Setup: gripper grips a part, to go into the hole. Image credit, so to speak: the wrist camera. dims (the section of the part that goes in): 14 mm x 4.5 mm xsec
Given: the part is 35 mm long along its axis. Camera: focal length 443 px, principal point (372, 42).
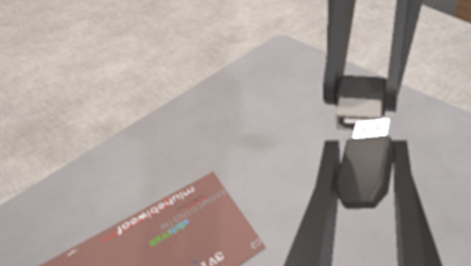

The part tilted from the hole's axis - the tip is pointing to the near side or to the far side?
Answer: near side
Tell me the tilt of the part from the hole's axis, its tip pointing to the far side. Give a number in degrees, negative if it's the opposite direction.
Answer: -8
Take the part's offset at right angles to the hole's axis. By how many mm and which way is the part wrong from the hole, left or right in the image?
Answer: 6.9 mm right
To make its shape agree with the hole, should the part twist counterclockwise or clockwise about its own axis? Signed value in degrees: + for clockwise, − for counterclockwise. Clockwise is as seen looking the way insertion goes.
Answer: +21
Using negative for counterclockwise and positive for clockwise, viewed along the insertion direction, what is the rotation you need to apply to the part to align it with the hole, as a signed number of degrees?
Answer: +21°
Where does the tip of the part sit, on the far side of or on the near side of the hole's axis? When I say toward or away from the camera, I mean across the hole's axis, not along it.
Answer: near side
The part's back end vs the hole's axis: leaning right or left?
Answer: left
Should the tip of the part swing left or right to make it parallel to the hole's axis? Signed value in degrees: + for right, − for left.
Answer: -4
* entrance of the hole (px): (357, 123)
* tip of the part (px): (374, 123)
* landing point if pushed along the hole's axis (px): (375, 120)
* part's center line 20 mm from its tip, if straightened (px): (370, 163)
